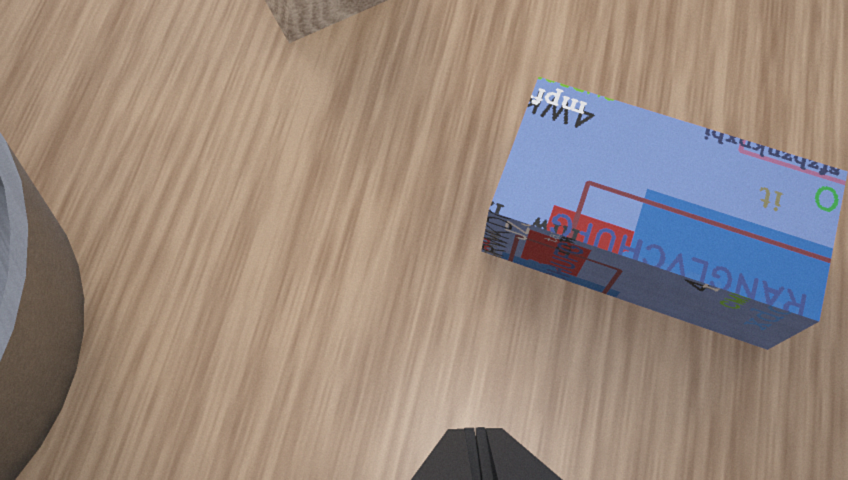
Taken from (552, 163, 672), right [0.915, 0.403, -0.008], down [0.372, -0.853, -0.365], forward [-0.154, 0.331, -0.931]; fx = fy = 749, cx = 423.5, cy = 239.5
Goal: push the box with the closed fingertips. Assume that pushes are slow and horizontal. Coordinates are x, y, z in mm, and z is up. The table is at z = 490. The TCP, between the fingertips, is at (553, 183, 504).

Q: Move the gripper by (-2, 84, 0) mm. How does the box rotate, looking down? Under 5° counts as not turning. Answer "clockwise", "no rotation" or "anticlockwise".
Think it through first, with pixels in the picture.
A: The push goes from (474, 443) to (592, 127).
In the picture, it goes mostly up.
The center of mass is at (653, 213).
The push's line passes left of the center of mass.
Pushing up, left of the center of mass, turns it clockwise.
Answer: clockwise
